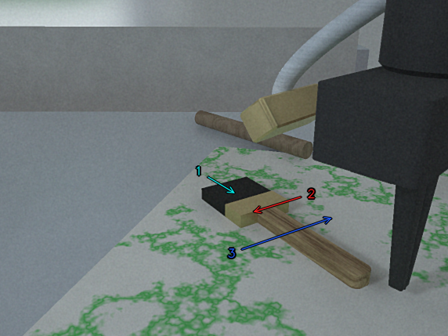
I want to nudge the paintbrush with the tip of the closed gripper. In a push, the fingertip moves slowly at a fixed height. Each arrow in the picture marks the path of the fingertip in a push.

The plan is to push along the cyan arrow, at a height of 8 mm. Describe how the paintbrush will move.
It slides along with almost no turn.
